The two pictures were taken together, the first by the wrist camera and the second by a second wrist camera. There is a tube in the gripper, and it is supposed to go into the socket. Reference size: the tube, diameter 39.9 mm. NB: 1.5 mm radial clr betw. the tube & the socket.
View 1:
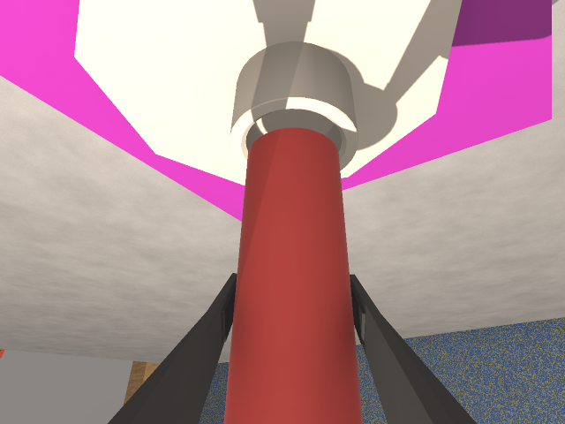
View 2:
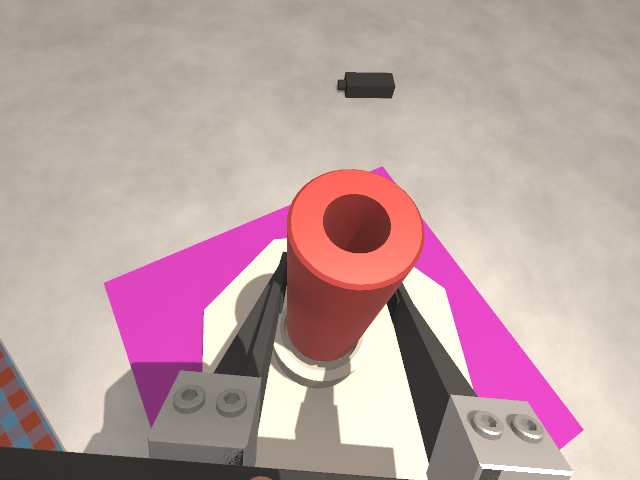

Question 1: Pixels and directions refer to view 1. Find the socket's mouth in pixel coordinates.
[293, 148]

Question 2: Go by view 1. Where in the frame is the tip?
[293, 160]

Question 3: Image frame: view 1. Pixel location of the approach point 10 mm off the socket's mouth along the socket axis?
[293, 166]

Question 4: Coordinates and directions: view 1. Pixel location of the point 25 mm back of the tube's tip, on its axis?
[293, 209]

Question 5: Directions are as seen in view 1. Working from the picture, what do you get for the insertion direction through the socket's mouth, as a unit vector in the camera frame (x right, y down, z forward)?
[0.02, -0.86, 0.50]

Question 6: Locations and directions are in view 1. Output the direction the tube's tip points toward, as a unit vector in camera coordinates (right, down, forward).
[0.02, -0.86, 0.50]

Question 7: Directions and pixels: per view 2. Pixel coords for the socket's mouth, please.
[322, 326]

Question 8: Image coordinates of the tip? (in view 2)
[323, 323]

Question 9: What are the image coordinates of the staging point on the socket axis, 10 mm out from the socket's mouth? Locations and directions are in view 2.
[324, 321]

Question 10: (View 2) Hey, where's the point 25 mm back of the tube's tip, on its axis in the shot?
[328, 309]

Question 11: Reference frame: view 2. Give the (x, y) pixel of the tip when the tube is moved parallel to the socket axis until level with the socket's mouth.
[322, 326]

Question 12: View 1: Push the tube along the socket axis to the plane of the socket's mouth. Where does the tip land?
[293, 148]
